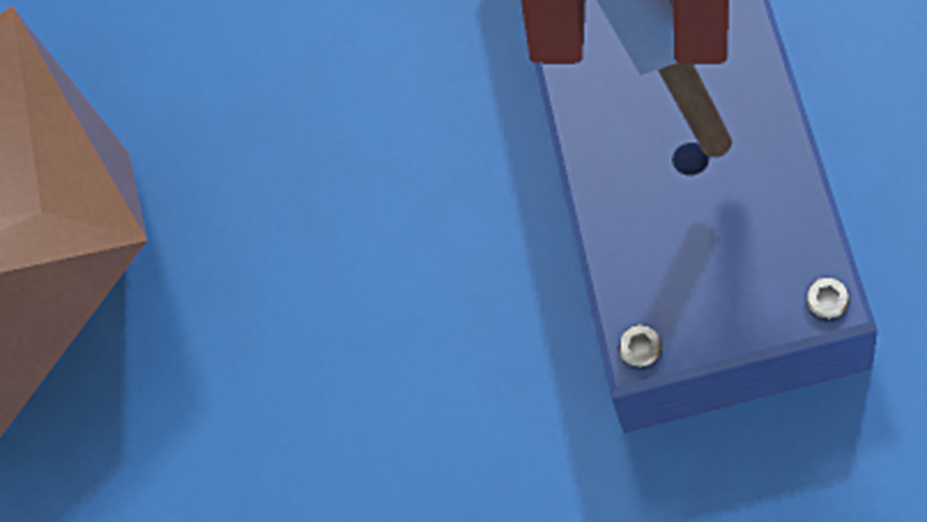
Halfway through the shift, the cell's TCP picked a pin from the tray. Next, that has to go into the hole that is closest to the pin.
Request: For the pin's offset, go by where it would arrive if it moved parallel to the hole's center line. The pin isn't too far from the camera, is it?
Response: No, it isn't.
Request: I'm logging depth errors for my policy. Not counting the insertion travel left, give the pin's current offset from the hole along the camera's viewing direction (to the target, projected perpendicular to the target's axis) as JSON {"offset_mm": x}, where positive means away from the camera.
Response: {"offset_mm": -3}
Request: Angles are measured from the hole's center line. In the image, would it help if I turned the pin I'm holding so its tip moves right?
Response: No
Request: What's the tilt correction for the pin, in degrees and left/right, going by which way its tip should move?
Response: 11° left
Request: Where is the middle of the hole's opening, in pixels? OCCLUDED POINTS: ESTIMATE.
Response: (690, 159)
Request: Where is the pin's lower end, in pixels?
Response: (716, 143)
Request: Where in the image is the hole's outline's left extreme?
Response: (672, 161)
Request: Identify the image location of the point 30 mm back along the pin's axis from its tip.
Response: (658, 35)
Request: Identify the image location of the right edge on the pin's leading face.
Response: (731, 140)
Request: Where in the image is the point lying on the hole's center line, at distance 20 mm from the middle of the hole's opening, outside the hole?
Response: (681, 90)
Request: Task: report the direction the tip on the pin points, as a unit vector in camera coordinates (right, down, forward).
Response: [0.25, 0.45, 0.86]
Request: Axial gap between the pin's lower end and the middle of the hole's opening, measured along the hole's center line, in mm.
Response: 10 mm
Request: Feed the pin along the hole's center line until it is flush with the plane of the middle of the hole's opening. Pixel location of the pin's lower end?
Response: (719, 174)
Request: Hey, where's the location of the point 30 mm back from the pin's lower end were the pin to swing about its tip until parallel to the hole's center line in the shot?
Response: (704, 27)
